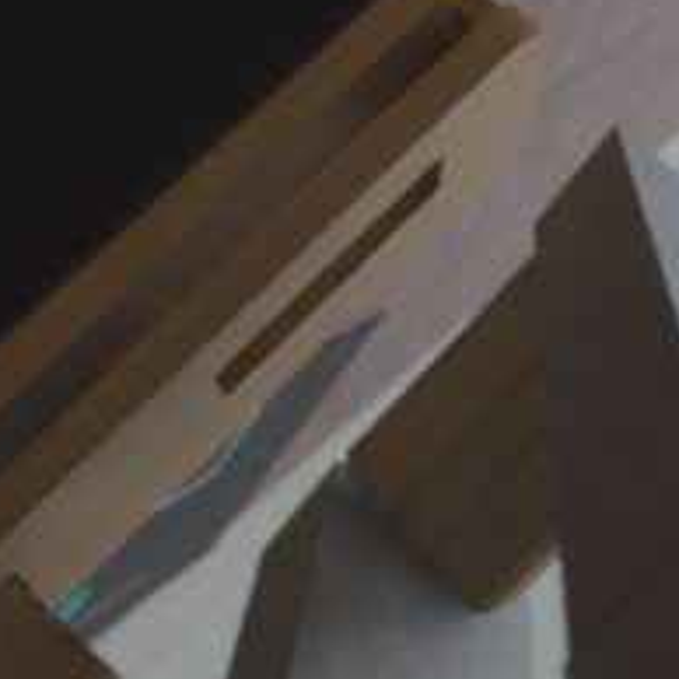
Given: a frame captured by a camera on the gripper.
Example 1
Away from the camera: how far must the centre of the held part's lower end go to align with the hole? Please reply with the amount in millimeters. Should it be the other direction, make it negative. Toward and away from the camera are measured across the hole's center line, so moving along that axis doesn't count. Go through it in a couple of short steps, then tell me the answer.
Leading end at (456, 350), hole at (334, 276)
Gap along the axis ≈ 12.8 mm
Pushed straight in, it lands at (356, 260)
Its miss has a component of 5.4 px further from the camera
Scale that way ≈ 2.38 px/mm
Offset = 5.4 / 2.38 = 2.3 mm
Answer: -2.3
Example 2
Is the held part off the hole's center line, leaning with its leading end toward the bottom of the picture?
No
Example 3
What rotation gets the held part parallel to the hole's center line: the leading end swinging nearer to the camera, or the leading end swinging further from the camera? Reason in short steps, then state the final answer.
If it were straight, the held part would be seen about 82° from end-on
It's seen about 76° from end-on
Its tail end leans 82 - 76 = 6° nearer to the camera, so its leading end points further from the camera
Answer: Nearer
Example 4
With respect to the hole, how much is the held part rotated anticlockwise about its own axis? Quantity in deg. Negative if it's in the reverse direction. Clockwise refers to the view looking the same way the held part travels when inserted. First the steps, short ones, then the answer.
Across its leading end, its midline runs from (363, 448) to (553, 248)
Matched to the hole, that would run from (342, 441) to (563, 263)
So it's rolled about 30° anticlockwise
Answer: 30
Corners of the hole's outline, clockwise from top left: (214, 375), (444, 152), (440, 188), (223, 400)
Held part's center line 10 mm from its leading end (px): (526, 428)
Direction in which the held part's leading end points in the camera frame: [-0.67, -0.71, 0.22]
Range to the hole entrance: 15.2 cm
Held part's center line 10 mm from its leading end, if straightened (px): (535, 421)
